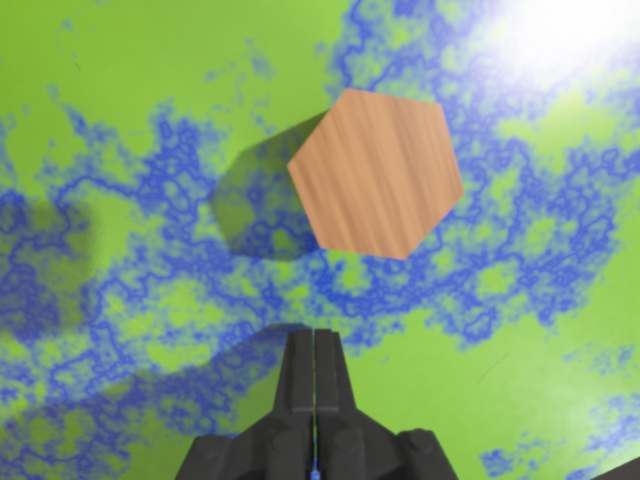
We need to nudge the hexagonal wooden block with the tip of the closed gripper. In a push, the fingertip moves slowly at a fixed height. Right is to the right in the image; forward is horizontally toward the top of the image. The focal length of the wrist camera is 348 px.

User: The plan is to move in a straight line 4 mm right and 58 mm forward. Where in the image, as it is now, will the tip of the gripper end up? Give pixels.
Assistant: [326, 166]

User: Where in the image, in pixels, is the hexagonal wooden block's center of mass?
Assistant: [364, 172]

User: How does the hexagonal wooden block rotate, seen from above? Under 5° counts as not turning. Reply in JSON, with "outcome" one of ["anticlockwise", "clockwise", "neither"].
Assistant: {"outcome": "clockwise"}

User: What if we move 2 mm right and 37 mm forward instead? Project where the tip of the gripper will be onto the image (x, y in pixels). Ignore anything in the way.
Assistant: [318, 243]

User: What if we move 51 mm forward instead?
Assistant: [312, 194]

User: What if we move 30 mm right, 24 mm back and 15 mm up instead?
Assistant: [419, 455]
